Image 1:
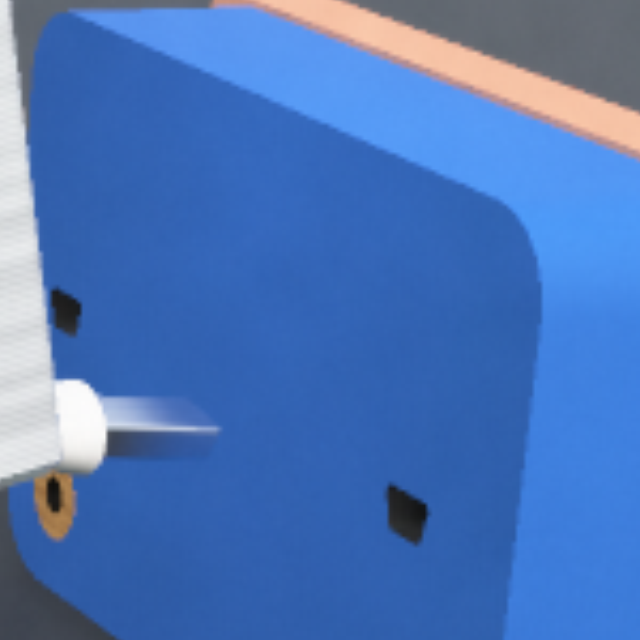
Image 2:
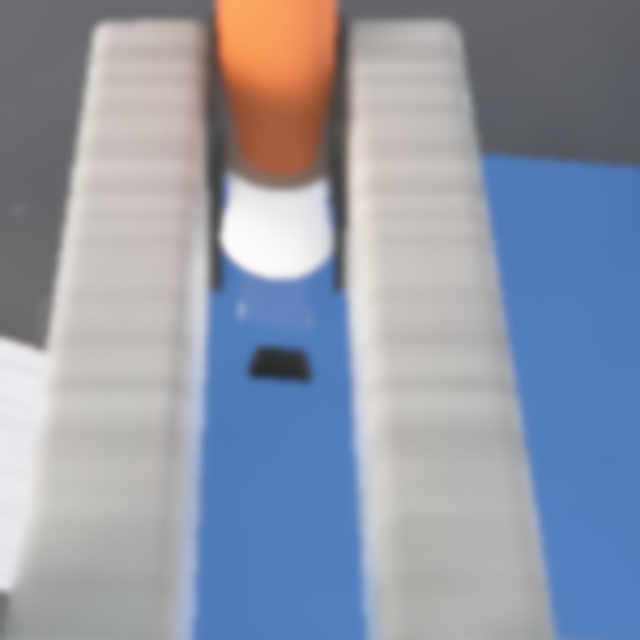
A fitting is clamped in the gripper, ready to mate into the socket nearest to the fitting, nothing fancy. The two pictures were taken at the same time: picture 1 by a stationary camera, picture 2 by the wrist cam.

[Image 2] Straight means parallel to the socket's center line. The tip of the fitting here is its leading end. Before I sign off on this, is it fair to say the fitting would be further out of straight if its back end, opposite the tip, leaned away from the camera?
No

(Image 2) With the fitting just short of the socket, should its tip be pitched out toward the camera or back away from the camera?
Out toward the camera

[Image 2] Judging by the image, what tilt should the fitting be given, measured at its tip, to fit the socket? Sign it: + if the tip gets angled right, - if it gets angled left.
-3°

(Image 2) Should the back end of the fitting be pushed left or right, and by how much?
Right, 3°

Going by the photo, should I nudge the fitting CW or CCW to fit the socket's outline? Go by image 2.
Nudge it 10° CCW.

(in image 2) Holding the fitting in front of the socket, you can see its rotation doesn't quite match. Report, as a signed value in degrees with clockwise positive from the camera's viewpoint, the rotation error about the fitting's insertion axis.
+10 degrees

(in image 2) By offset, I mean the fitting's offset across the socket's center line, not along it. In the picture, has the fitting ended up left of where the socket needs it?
Yes

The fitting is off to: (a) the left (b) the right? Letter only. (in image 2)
a

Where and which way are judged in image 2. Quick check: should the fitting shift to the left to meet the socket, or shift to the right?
It should shift to the right.

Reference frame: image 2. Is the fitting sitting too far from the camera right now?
No
